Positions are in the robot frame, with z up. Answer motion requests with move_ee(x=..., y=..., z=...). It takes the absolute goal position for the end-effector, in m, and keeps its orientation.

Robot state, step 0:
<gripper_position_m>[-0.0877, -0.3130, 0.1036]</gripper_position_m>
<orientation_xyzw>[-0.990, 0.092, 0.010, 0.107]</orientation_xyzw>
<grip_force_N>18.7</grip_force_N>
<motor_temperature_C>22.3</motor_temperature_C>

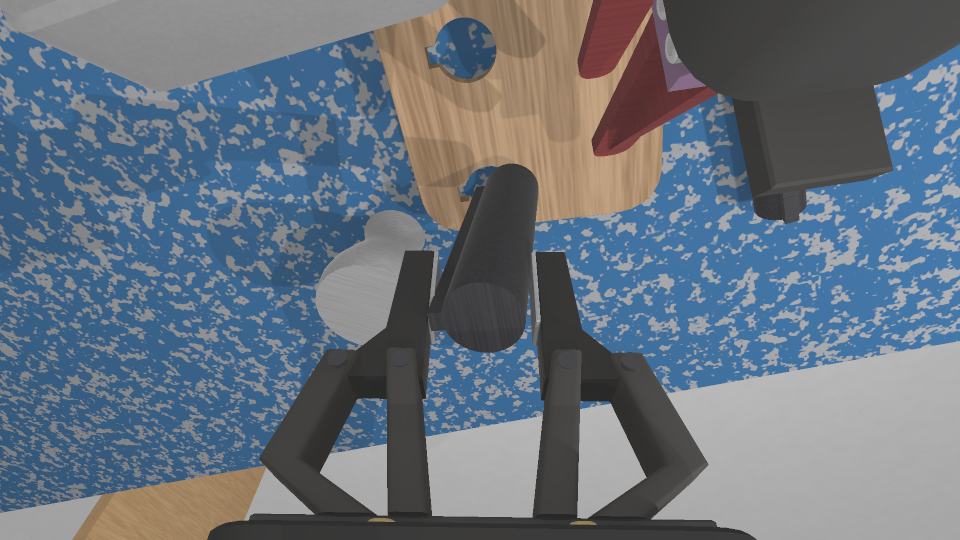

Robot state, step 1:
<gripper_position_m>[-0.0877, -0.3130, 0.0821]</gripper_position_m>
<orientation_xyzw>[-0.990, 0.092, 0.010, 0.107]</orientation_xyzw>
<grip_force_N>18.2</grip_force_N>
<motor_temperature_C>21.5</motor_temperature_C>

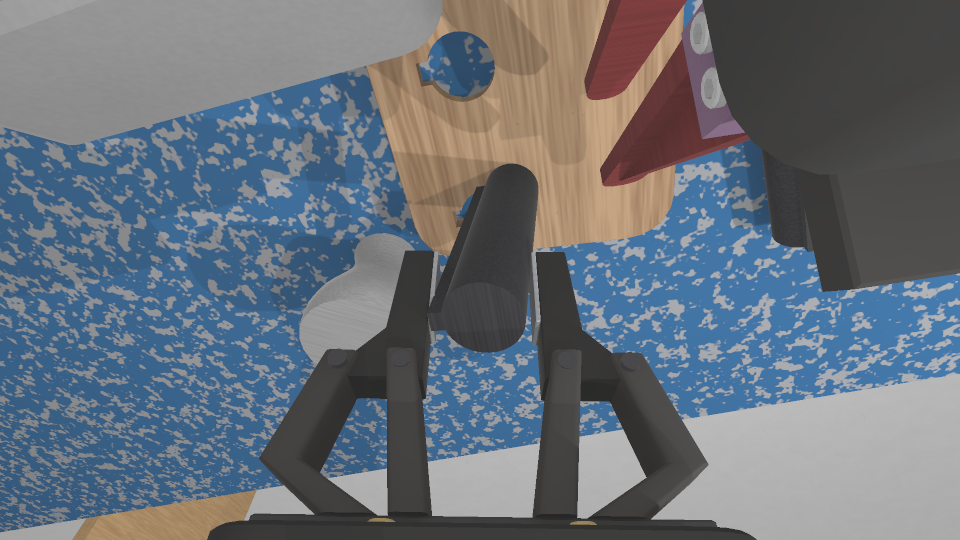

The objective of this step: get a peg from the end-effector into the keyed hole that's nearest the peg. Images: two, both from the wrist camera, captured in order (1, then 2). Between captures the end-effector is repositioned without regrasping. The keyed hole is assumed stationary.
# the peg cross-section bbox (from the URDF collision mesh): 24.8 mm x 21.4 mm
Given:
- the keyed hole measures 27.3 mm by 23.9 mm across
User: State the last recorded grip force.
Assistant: 18.2 N
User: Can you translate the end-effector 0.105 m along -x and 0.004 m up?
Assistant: move_ee(x=-0.1927, y=-0.3130, z=0.0861)
